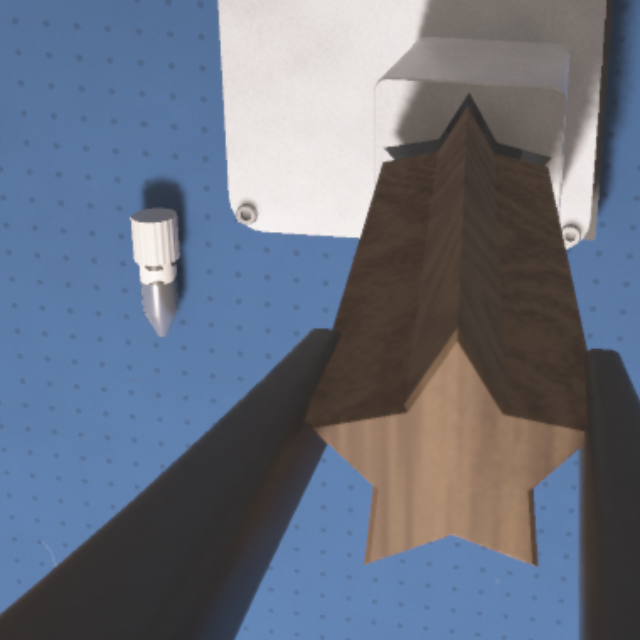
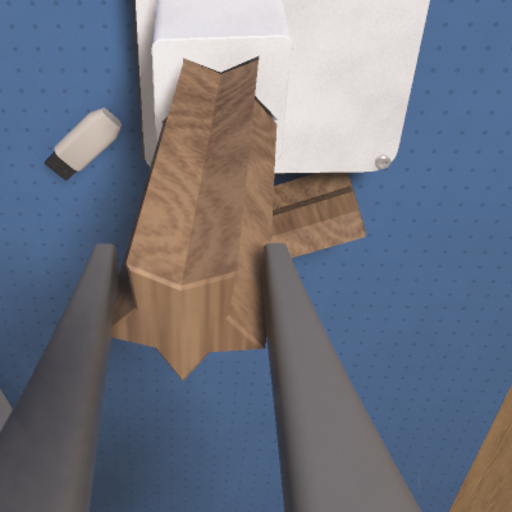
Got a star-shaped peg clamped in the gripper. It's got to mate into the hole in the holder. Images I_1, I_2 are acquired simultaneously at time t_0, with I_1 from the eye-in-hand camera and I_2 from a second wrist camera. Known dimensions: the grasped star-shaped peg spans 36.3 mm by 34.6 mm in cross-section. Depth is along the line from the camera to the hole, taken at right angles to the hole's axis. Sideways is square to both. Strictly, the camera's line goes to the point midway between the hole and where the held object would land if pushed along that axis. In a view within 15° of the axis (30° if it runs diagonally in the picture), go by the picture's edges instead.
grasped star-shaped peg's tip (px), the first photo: (465, 188)
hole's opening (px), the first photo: (466, 178)
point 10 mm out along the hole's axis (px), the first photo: (461, 193)
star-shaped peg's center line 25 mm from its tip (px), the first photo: (463, 231)
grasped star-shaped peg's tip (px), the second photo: (220, 104)
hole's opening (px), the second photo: (219, 104)
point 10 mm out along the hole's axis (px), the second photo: (220, 119)
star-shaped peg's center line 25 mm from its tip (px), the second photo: (213, 144)
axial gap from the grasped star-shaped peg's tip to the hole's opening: 2.7 mm
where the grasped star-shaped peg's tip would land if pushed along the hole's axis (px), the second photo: (220, 100)
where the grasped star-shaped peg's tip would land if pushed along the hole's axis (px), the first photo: (466, 184)

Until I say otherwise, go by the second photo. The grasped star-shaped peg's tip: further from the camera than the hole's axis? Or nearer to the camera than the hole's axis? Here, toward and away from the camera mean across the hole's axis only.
nearer

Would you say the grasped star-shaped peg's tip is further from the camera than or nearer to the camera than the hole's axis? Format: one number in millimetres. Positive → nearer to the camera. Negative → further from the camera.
1.4

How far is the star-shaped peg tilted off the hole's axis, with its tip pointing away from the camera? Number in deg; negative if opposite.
2

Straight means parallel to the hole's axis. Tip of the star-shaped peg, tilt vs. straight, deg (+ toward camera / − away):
-2°
